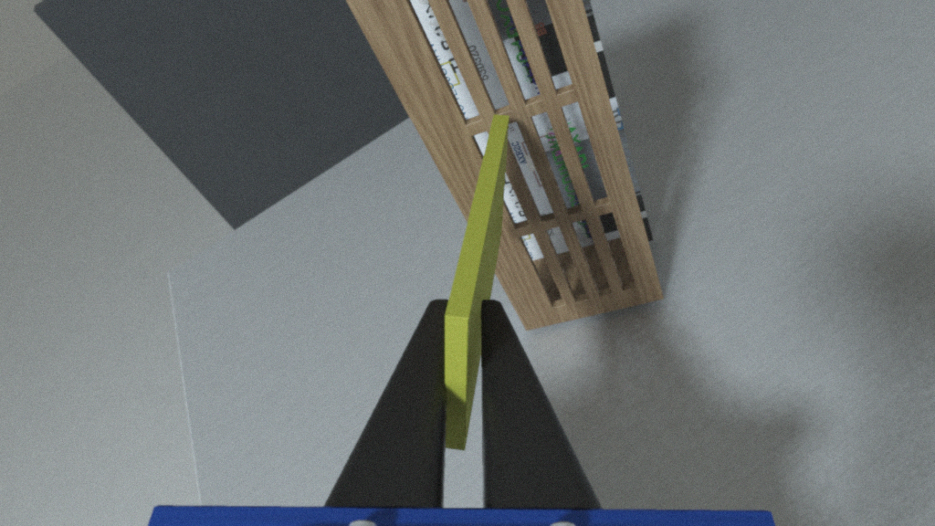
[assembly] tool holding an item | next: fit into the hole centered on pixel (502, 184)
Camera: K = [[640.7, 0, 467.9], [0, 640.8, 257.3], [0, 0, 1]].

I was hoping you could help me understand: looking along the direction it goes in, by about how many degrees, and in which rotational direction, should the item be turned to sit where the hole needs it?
22° counterclockwise
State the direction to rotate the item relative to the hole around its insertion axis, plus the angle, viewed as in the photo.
counterclockwise, 22°
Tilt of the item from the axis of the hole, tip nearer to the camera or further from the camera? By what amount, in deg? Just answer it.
8 deg further
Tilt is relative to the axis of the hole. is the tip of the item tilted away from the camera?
yes
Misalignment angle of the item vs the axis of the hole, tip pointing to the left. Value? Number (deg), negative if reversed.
-7
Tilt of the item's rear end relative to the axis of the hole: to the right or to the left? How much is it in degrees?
7 deg left
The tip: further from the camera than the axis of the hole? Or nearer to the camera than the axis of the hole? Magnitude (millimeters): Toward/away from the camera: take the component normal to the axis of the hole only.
9.6 mm nearer
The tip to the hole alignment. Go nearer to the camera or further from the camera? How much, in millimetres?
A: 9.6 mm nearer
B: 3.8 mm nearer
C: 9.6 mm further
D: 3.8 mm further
C
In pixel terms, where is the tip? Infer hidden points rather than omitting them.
(498, 176)
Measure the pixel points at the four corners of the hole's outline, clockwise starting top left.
(471, 136), (486, 131), (529, 225), (515, 229)
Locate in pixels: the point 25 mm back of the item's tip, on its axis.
(489, 220)
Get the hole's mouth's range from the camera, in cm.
22.2 cm
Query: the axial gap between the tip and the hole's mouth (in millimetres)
7.7
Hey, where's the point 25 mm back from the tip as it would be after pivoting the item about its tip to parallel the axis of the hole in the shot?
(500, 230)
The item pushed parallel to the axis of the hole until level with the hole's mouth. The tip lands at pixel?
(497, 162)
